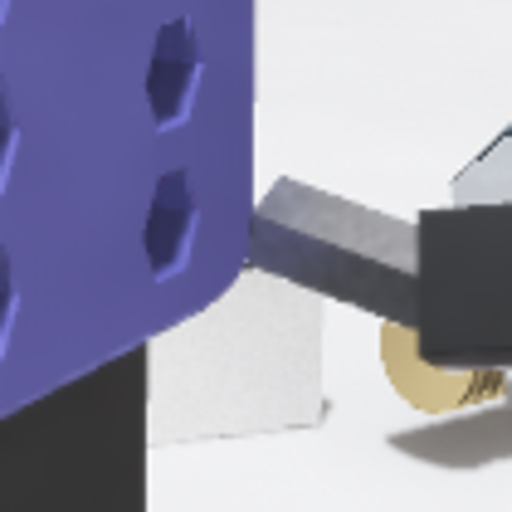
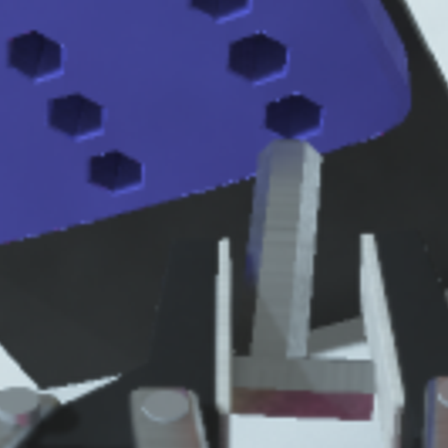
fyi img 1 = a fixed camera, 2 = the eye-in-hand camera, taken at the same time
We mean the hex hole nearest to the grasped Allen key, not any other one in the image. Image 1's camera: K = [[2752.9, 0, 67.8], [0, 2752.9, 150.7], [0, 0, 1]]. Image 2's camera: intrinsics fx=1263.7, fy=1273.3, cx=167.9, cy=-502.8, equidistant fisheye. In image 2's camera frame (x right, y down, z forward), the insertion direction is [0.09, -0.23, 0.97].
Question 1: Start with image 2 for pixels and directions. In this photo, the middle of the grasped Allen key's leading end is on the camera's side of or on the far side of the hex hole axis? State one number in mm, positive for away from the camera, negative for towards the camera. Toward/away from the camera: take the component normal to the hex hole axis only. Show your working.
Image 2: tip at (290, 152), hex hole at (293, 118)
Image 1: tip at (271, 223), hex hole at (172, 224)
Let g be the gap along the axis, d the offset away from image 2's camera, and s the offset to the right in image 2
s ≈ -0.4 mm
In image 2 it looks 4.8 mm out along the axis: 0.66 g + 0.75 d = 4.8
In image 1 it looks 7.6 mm out along the axis: 0.9 g - 0.06 d + 0.44 s = 7.6
Solving: g = 8.6 mm, d = -1.1 mm
Answer: -1.1
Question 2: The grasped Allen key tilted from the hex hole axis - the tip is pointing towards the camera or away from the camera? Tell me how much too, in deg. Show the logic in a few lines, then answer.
Tip at (290, 152)
30 mm back along its center line: (271, 344)
If it were straight, that would be at (287, 317)
The difference has a component of 31.5 px away from the camera
At about 5.03 px/mm, that's 31.5 / 5.03 = 6.3 mm
Its rear end leans asin(6.3 / 30) = 12° that way, so its tip points towards the camera
Answer: towards, 12 degrees
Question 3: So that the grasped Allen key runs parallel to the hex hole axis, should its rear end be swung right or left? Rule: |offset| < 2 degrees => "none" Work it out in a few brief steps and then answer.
Tip at (290, 152)
30 mm back along its center line: (271, 344)
If it were straight, that would be at (287, 317)
The difference has a component of 15.3 px left
At about 8.44 px/mm, that's 15.3 / 8.44 = 1.8 mm
Its rear end leans asin(1.8 / 30) = 3° that way, so its tip points right
Answer: right
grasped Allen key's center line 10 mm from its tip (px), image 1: (380, 264)
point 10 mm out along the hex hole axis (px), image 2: (292, 165)
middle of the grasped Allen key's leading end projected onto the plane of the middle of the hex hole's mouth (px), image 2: (290, 112)
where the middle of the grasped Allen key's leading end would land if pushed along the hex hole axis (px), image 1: (172, 209)
